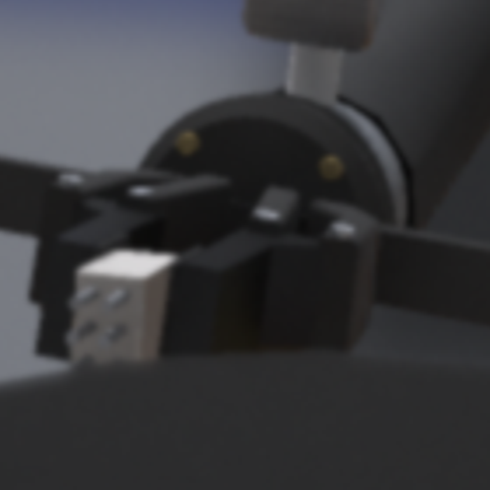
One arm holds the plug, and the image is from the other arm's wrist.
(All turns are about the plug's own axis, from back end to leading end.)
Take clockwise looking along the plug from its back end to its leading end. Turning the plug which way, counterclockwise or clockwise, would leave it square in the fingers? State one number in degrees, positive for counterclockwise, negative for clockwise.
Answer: 5
